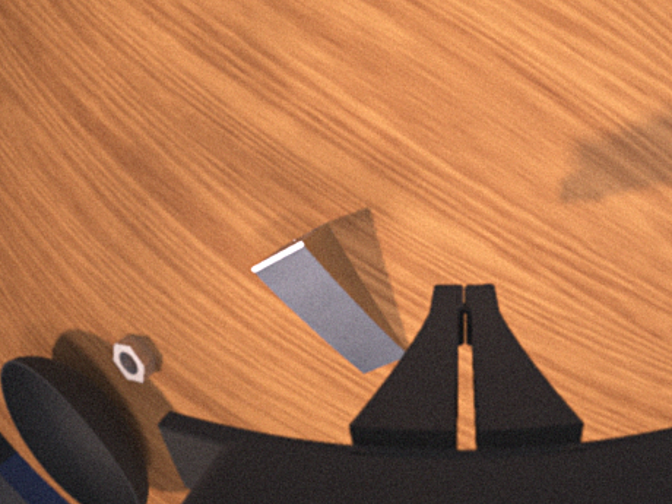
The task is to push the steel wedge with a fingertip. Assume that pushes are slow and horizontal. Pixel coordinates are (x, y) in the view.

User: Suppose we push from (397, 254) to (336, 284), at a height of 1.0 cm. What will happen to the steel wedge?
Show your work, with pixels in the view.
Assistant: In the view, it goes mostly left.
The center of mass is at (326, 292). Projected to the push's height, it's at (329, 288).
The push's line passes through the center of mass.
Pushing left, through the center of mass, slides it with almost no turn.
Answer: It slides along with almost no turn.
